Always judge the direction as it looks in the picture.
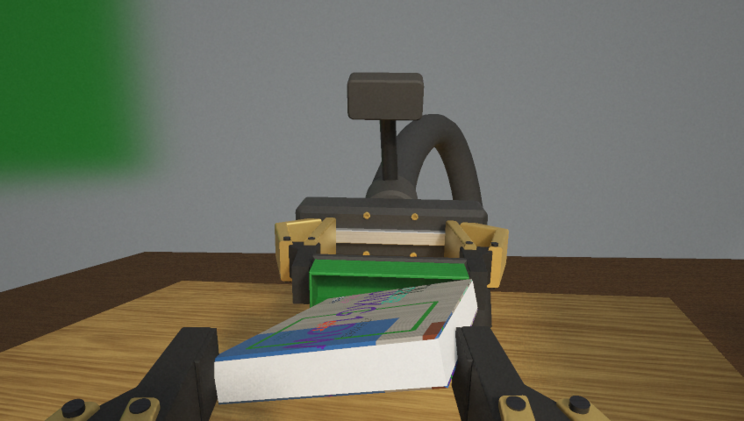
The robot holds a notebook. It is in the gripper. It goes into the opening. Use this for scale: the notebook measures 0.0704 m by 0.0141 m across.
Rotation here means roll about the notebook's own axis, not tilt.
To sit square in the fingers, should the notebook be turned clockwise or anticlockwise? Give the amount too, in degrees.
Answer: 10.9° clockwise
